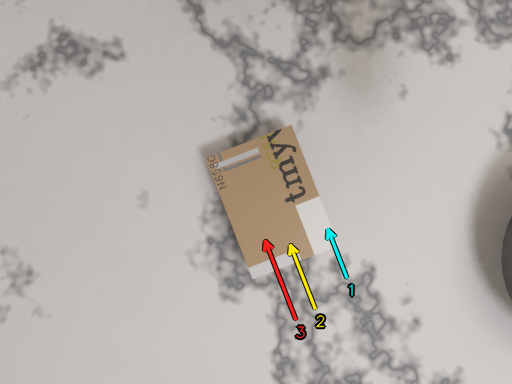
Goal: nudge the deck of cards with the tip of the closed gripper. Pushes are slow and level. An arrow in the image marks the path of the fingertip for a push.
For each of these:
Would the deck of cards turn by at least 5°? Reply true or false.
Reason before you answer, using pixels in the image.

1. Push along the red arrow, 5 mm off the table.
Center of mass: [271, 201]
Path: [295, 318] to [265, 241]
Looking along the push, its line passes 13 mm left of the center of mass.
Pushing on the left turns it clockwise.
Answer: true
